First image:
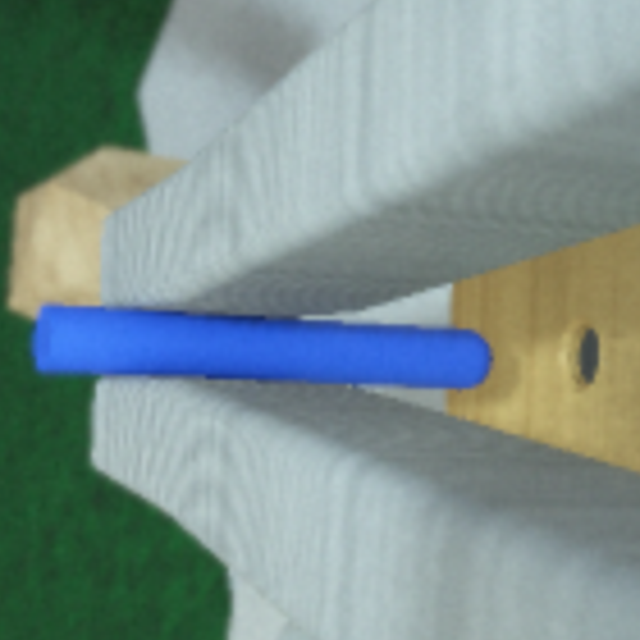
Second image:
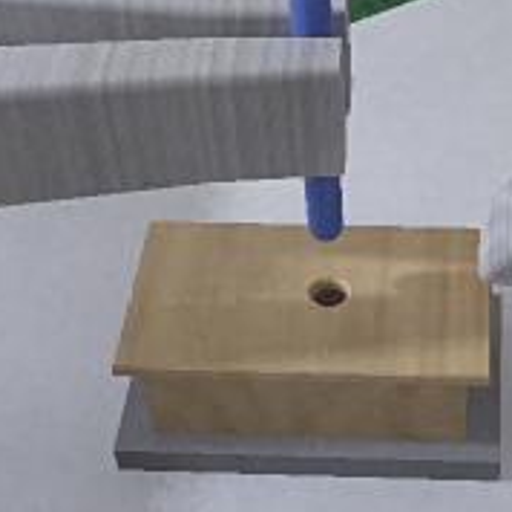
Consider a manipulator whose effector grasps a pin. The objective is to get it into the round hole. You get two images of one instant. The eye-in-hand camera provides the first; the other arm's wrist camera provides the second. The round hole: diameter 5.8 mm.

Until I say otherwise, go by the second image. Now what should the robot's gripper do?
Move the pin 1.0 mm nearer to the camera. Then push it straight in.
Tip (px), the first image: x=488, y=360
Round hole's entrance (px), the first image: x=578, y=355
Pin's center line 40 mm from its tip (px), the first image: x=67, y=339
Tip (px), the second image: x=326, y=237
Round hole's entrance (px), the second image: x=329, y=291
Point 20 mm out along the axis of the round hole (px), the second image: x=322, y=188
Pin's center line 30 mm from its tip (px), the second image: x=314, y=63
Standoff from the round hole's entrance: 10.1 mm
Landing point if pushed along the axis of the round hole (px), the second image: x=329, y=287
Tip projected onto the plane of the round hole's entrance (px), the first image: x=578, y=365
